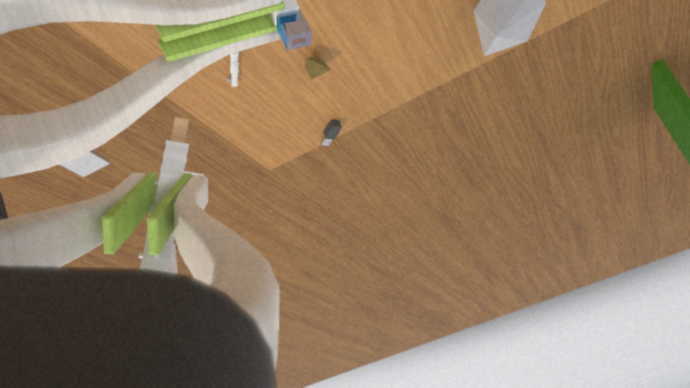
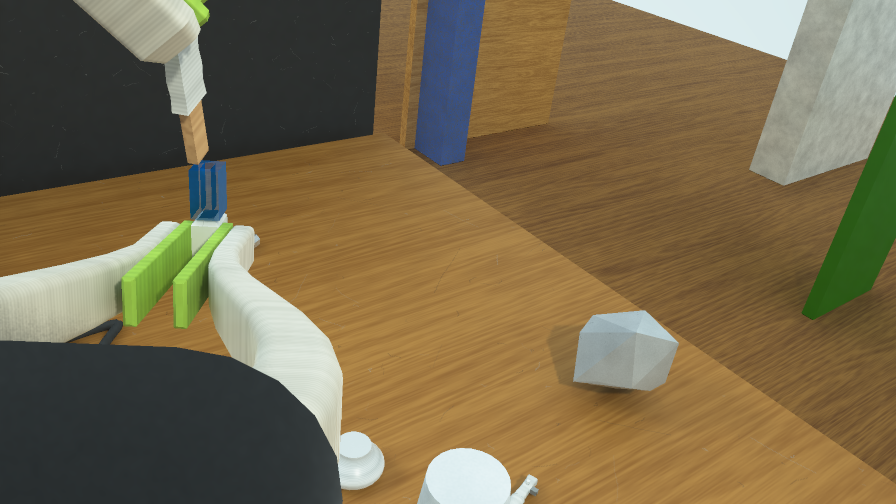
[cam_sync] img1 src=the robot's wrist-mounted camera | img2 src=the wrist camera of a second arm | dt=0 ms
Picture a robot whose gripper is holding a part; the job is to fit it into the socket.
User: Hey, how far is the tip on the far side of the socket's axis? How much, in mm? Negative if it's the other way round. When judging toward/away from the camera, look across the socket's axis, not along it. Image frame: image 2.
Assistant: -38.2
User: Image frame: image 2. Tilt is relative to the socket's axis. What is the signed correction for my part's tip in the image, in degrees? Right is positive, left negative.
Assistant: -6°
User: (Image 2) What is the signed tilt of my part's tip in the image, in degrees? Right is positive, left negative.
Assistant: 6°
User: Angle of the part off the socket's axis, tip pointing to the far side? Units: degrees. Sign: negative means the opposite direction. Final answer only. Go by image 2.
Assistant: 21
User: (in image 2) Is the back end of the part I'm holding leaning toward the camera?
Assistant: Yes.
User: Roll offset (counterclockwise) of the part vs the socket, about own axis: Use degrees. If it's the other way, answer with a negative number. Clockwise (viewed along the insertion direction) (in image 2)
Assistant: -12
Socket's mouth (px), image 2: (207, 165)
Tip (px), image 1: (181, 119)
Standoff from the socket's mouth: 12.0 mm
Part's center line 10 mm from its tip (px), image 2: (187, 92)
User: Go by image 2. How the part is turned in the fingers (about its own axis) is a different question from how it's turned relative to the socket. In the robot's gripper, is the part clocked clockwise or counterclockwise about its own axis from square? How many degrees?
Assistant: 12° clockwise
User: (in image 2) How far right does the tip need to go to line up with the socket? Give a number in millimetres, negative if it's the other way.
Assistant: 1.3
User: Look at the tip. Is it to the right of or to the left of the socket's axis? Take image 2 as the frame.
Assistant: Left
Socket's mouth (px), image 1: (299, 40)
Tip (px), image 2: (198, 156)
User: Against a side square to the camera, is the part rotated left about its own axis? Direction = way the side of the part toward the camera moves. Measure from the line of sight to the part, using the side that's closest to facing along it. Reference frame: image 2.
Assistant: Yes
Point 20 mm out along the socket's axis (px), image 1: (324, 90)
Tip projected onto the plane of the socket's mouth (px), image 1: (171, 88)
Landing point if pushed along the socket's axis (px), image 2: (201, 239)
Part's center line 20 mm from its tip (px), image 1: (170, 181)
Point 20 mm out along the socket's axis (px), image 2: (204, 56)
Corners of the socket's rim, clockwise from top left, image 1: (292, 39), (306, 36), (306, 42), (292, 44)
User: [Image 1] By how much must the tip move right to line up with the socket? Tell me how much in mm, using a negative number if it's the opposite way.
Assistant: 38.2
